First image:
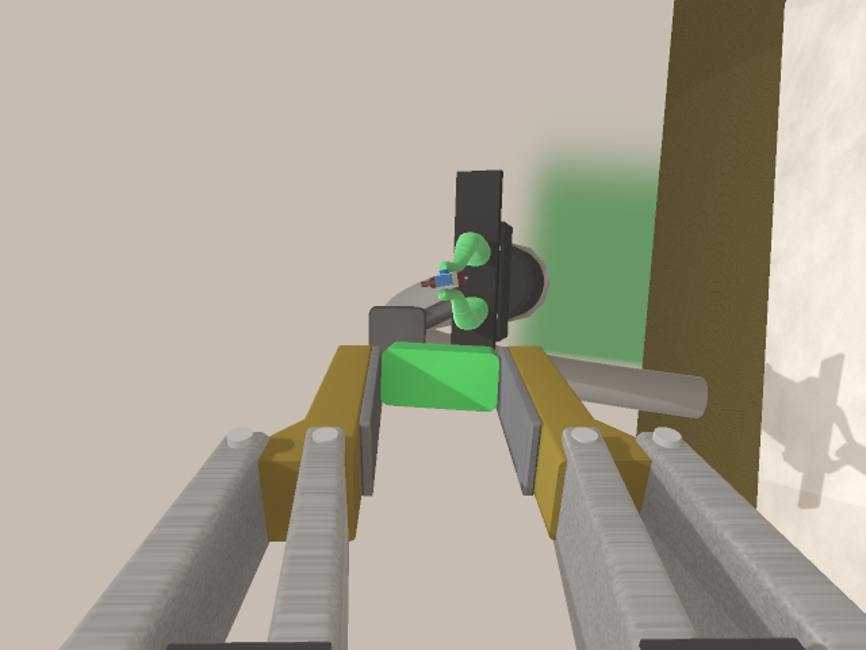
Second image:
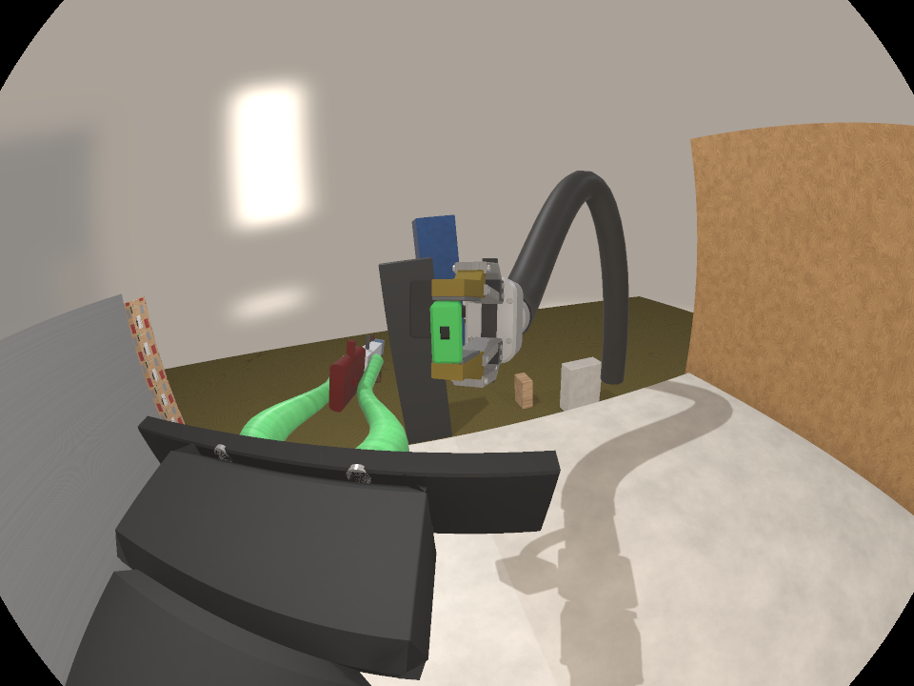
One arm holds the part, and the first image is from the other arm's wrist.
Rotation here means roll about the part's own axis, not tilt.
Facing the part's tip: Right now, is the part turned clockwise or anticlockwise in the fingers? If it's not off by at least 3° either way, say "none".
Anticlockwise
